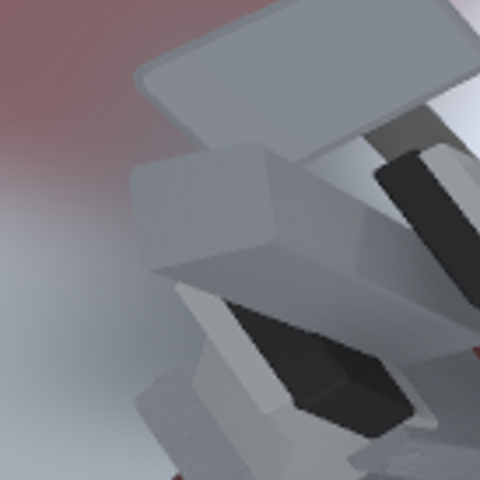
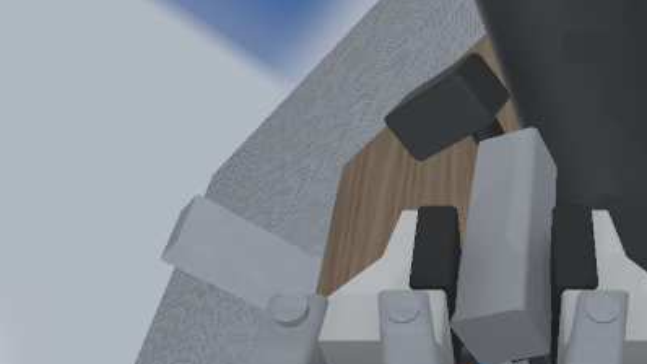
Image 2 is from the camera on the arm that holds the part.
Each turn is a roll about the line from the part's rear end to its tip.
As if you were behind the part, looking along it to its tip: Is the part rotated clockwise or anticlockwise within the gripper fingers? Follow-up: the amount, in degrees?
anticlockwise, 22°
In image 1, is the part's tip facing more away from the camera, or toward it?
toward
